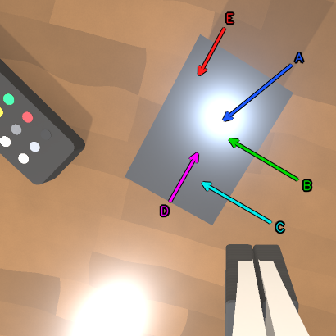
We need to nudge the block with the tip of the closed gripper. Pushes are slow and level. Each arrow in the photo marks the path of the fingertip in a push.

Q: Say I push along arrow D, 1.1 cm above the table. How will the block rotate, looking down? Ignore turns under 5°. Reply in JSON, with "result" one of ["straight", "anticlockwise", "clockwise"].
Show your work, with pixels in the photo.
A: The push goes from [170, 201] to [196, 154].
In the photo, it goes mostly up.
The center of mass is at [209, 132].
The push's line passes through the center of mass.
Pushing up, through the center of mass, slides it with almost no turn.
Answer: {"result": "straight"}
